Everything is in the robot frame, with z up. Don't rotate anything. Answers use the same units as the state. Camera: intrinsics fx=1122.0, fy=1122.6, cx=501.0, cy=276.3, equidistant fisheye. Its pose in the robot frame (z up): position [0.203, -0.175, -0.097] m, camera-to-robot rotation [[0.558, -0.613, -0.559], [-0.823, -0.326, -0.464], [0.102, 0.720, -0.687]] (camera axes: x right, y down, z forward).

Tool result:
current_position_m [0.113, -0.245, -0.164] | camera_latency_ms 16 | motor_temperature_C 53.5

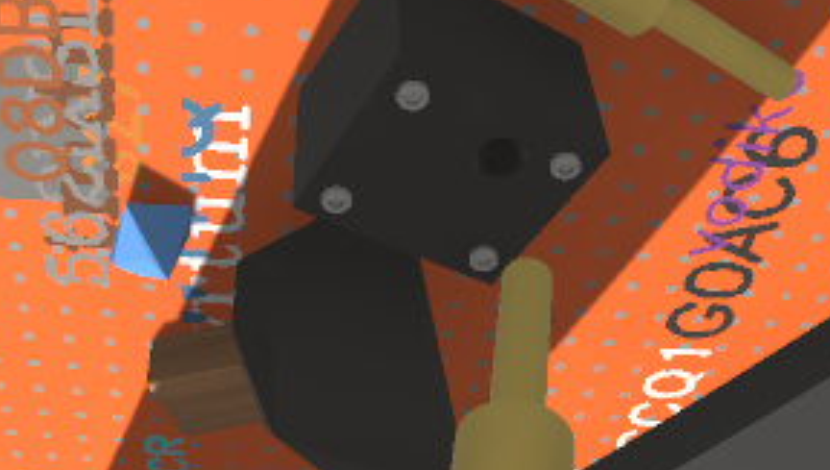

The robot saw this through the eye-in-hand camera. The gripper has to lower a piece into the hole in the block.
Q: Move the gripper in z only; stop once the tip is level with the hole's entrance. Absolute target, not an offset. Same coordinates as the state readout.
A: [0.113, -0.245, -0.187]
